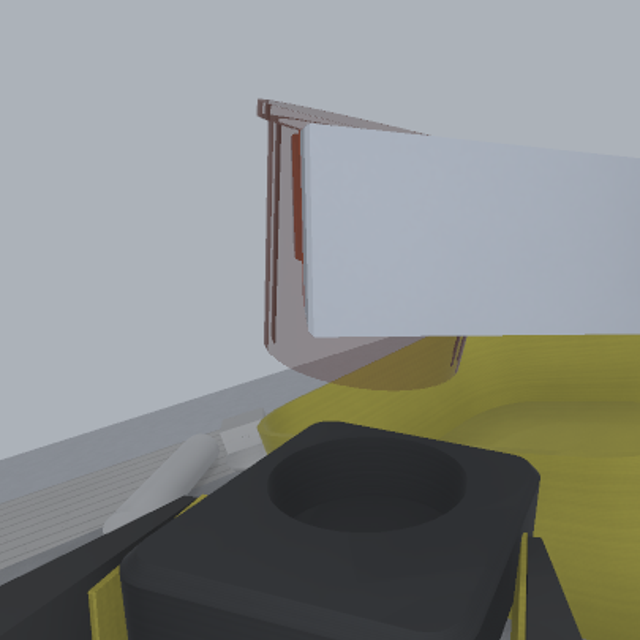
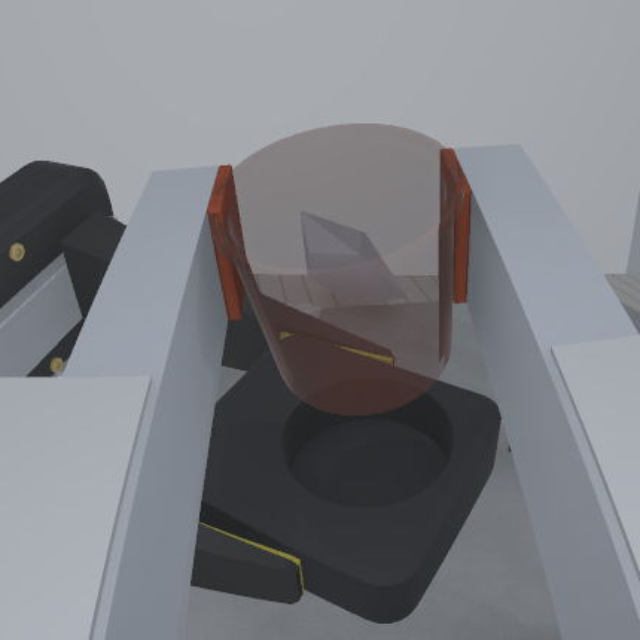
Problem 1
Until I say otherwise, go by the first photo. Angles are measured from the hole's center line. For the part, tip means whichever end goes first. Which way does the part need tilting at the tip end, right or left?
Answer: Right
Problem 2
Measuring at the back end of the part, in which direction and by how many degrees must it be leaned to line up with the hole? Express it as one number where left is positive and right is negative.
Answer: +6.5°
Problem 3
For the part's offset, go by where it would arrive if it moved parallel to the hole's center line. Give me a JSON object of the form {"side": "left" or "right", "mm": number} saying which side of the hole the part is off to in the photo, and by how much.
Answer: {"side": "left", "mm": 1.5}
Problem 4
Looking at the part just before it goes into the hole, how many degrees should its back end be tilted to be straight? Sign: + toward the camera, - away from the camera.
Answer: -4.5°
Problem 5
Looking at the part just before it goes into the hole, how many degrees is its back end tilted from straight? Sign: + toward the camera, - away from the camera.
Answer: +4.5°
